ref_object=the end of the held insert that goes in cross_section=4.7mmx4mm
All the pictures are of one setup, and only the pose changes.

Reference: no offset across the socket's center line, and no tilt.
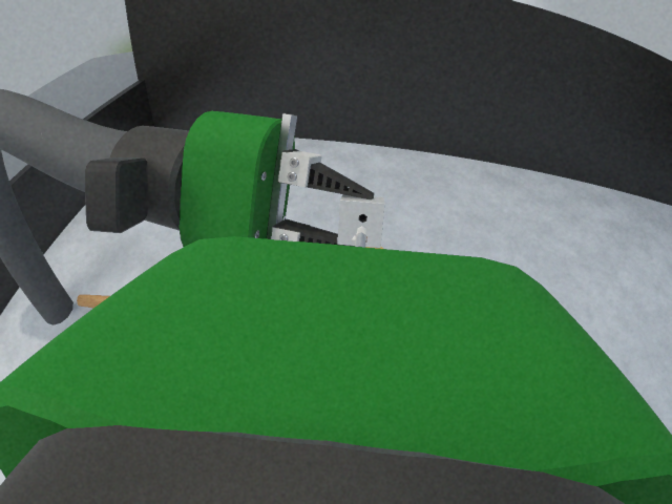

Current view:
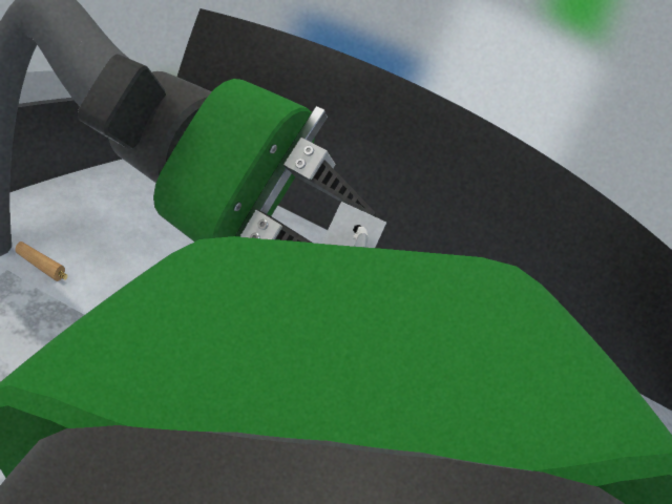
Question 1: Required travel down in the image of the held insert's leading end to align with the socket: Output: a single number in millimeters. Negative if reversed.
-1

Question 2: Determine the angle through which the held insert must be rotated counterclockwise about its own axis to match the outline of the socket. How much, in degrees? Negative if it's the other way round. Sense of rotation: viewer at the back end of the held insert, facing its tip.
-1

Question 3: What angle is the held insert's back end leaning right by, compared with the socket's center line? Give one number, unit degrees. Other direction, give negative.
-3

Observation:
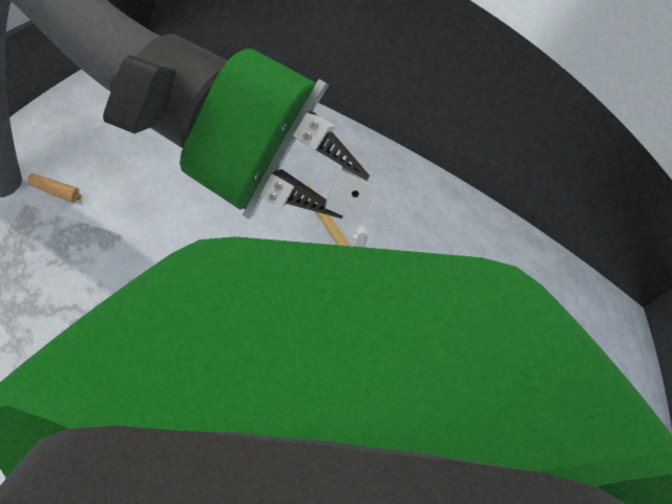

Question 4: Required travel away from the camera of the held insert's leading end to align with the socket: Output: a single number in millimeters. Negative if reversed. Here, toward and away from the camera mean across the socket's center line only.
-4

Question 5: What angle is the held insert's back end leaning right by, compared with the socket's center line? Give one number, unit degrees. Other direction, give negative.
-4

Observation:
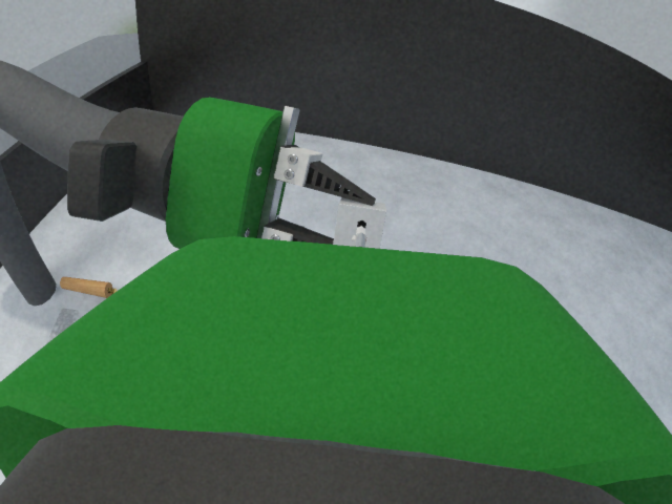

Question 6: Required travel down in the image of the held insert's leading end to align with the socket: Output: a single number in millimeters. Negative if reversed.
0

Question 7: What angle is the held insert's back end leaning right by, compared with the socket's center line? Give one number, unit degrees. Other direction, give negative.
0
